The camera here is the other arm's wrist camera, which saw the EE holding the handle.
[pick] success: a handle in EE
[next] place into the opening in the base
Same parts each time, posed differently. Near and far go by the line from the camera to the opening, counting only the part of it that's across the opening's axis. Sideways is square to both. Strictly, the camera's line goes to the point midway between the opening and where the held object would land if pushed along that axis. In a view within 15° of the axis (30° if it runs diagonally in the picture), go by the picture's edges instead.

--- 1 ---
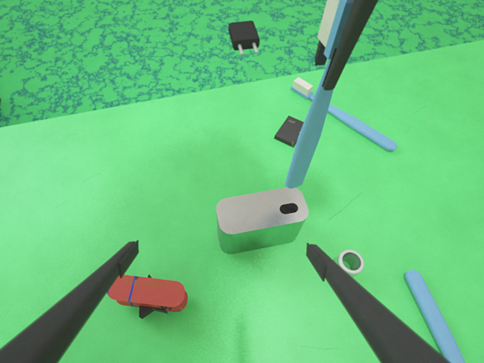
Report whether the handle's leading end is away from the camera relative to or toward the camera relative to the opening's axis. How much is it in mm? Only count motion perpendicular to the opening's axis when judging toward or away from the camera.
Away, 4.2 mm
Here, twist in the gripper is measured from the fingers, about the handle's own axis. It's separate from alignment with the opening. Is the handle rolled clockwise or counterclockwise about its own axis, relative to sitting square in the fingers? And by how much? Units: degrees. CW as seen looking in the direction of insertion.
Counterclockwise, 13 degrees
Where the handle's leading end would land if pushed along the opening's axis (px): [286, 202]

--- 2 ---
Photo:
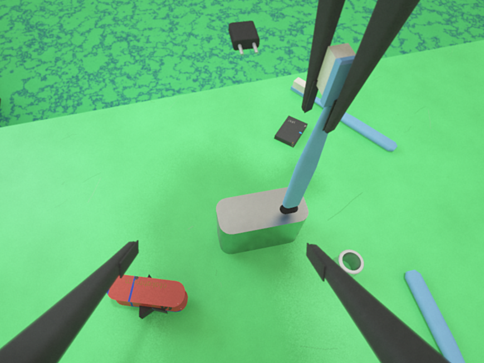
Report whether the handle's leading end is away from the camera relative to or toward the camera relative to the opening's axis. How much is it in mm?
Toward, 1.7 mm
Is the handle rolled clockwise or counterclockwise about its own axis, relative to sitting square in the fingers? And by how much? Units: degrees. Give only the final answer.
Clockwise, 19 degrees
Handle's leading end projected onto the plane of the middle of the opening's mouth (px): [288, 210]

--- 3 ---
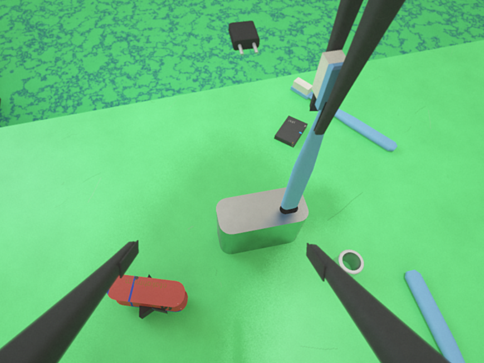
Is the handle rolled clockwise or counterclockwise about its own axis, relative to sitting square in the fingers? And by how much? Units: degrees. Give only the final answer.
Counterclockwise, 11 degrees
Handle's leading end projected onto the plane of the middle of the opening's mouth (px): [288, 208]

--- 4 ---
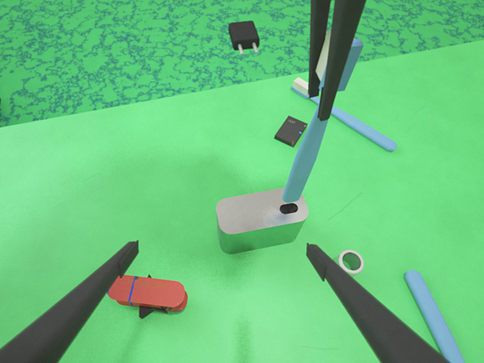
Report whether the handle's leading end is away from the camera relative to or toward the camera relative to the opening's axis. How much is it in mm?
Away, 0.2 mm
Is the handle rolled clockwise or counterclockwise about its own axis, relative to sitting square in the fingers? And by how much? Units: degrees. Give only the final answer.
0 degrees
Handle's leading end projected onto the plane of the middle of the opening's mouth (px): [287, 207]

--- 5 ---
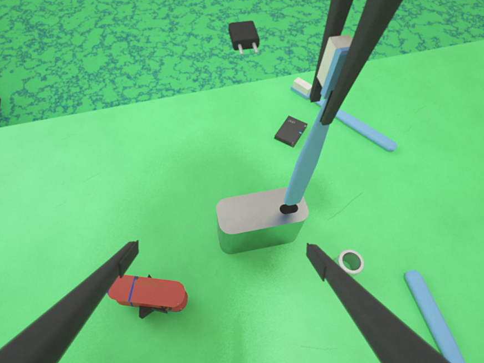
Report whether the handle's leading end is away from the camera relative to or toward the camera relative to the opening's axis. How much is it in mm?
0.0 mm
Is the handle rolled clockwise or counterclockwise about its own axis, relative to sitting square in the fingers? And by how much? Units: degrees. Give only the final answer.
0 degrees
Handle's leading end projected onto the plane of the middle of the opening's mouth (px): [288, 208]

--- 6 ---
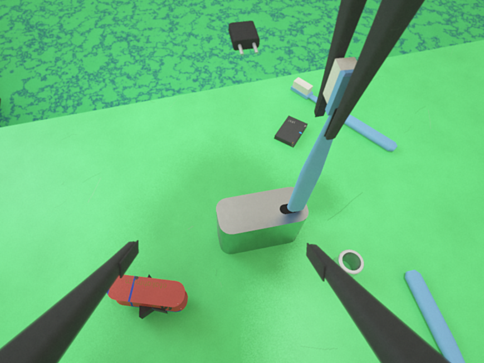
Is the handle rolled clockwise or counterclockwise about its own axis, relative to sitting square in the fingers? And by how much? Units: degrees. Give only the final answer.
Clockwise, 4 degrees
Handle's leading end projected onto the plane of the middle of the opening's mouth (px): [294, 209]

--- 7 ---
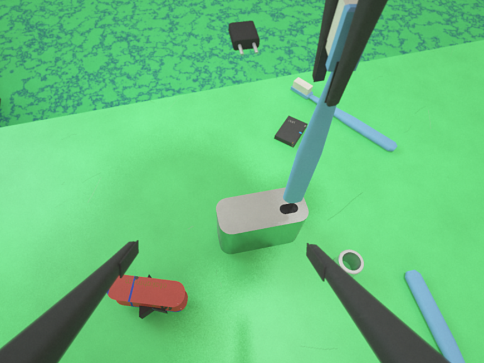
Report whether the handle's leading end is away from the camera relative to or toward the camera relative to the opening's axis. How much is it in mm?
Toward, 10.5 mm
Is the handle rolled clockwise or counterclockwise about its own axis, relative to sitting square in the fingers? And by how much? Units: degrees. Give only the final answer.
Clockwise, 11 degrees
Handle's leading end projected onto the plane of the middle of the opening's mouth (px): [284, 219]
